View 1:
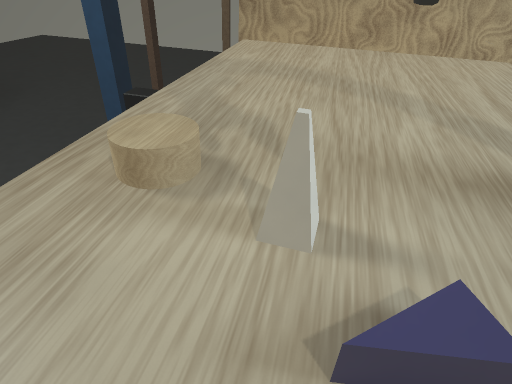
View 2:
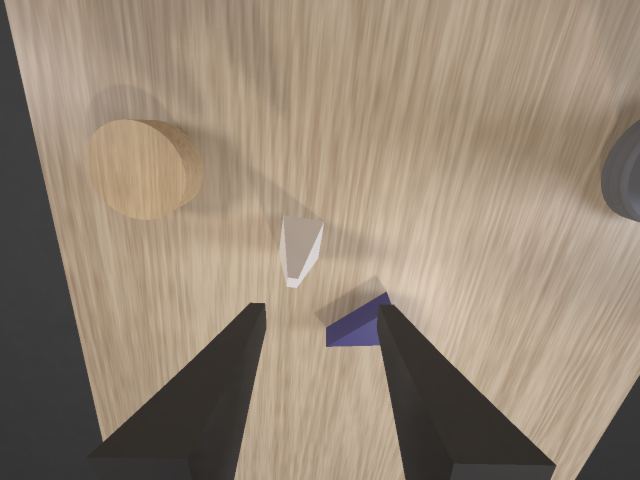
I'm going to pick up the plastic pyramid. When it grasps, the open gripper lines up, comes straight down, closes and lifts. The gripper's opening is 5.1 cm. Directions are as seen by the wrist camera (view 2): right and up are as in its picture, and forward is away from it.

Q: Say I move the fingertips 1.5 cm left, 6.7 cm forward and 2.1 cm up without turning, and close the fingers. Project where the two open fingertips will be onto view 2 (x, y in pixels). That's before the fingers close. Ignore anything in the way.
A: [261, 259] and [336, 260]

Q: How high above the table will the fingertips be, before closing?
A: 6.0 cm

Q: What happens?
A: It's held firmly, and lifts cleanly.
